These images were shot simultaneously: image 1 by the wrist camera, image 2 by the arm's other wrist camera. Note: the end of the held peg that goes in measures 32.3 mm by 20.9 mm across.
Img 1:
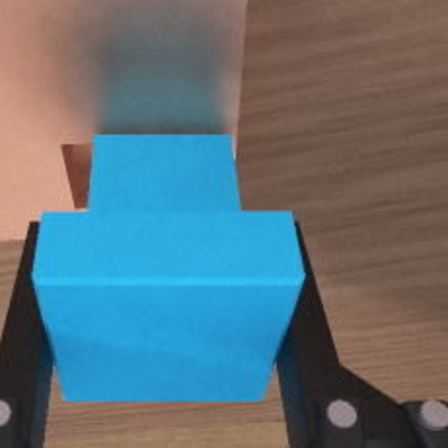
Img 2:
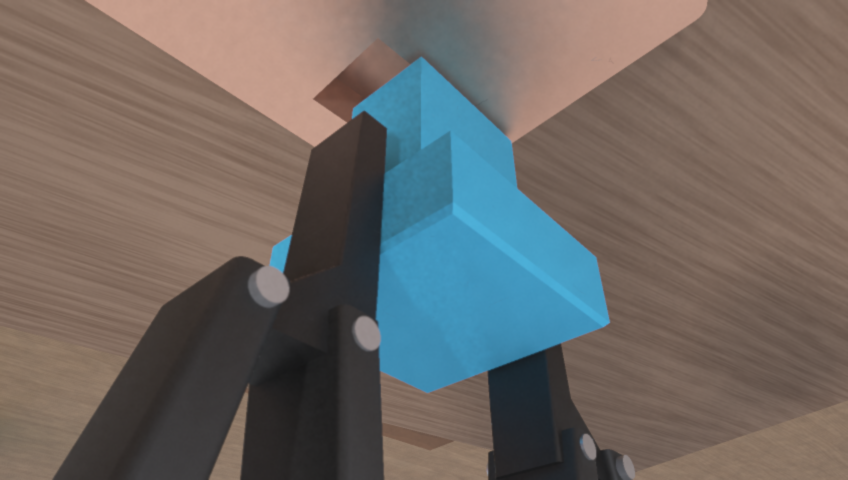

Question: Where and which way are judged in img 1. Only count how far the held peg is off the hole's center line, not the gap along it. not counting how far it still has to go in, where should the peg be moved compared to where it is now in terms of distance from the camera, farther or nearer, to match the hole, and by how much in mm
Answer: farther, 4 mm
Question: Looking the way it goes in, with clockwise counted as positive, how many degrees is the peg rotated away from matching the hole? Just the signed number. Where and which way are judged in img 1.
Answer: +3
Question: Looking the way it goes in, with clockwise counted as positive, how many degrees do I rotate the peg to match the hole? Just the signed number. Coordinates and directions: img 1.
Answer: -3
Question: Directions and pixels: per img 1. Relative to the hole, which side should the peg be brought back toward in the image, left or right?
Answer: Left
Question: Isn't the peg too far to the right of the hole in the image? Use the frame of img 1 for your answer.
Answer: Yes
